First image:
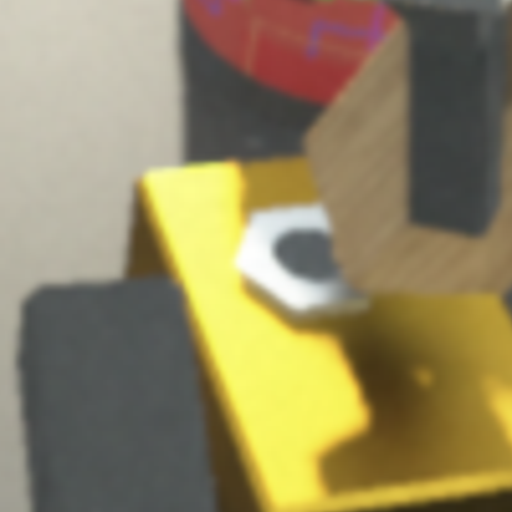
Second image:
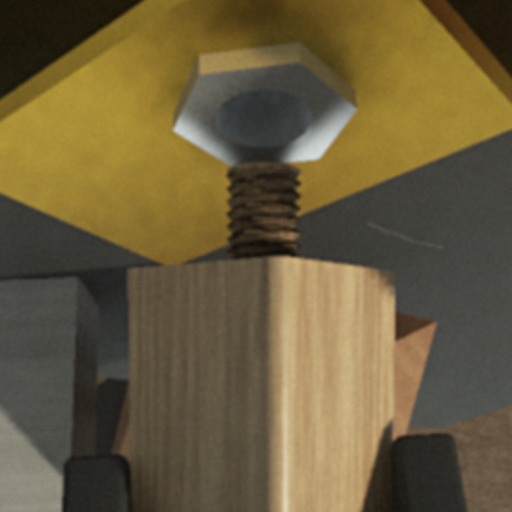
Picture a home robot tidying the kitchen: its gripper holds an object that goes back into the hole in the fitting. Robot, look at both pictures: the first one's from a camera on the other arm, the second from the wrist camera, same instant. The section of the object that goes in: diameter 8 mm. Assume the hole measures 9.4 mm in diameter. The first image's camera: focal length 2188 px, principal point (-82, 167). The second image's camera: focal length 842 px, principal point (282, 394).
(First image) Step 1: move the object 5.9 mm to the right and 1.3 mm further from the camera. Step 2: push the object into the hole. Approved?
No. That move goes the wrong way. Swing the object's tail end 19 degrees to the left and 6 degrees further from the camera, pivoting on its tip. Move the object 5.9 mm to the left and 1.3 mm further from the camera. Then slide it straight in.
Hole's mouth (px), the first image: (311, 254)
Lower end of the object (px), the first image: (361, 262)
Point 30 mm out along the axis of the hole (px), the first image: (350, 63)
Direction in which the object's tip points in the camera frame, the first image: [-0.30, 0.55, 0.77]
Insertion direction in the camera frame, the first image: [-0.02, 0.73, 0.68]
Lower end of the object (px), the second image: (263, 169)
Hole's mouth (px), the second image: (263, 120)
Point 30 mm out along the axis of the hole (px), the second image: (272, 418)
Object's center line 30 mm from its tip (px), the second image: (263, 457)
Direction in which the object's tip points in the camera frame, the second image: [0.00, -1.00, -0.06]
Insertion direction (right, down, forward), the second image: [-0.03, -0.96, 0.28]
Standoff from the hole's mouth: 1.8 mm
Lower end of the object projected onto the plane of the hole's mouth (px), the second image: (263, 154)
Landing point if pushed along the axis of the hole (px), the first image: (359, 272)
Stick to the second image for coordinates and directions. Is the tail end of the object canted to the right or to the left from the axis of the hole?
Left
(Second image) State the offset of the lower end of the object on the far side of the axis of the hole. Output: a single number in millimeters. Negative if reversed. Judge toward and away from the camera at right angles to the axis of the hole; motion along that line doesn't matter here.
6.0
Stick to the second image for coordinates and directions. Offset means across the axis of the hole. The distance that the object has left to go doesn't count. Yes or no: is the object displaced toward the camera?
No
